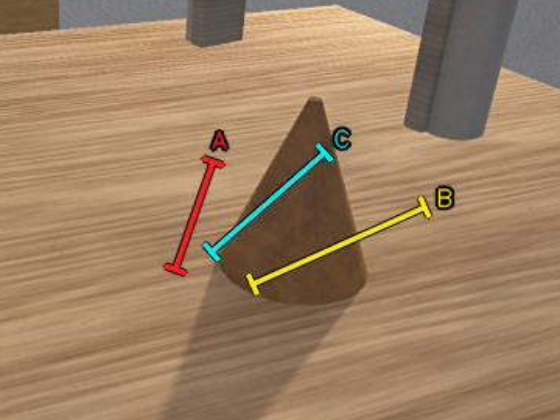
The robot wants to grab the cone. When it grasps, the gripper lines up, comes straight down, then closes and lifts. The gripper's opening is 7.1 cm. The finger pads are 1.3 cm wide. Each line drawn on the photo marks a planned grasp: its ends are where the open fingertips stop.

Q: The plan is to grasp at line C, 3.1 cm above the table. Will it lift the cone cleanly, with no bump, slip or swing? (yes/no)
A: yes
